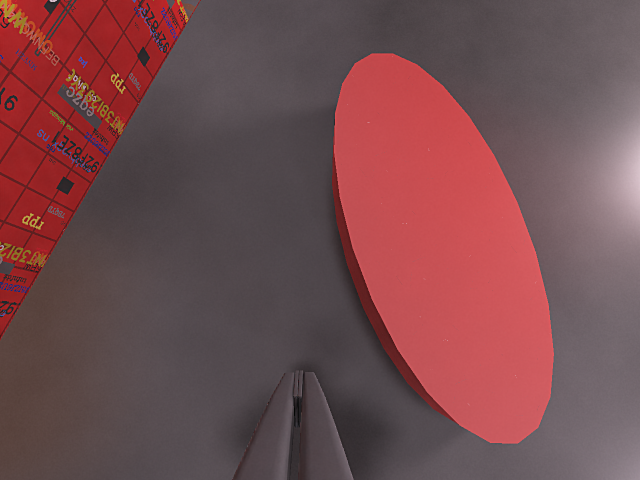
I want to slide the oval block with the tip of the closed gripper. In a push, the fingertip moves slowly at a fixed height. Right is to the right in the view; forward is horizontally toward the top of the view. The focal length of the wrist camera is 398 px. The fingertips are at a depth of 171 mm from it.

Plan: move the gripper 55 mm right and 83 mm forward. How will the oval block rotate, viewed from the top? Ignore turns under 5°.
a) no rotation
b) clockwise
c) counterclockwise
b
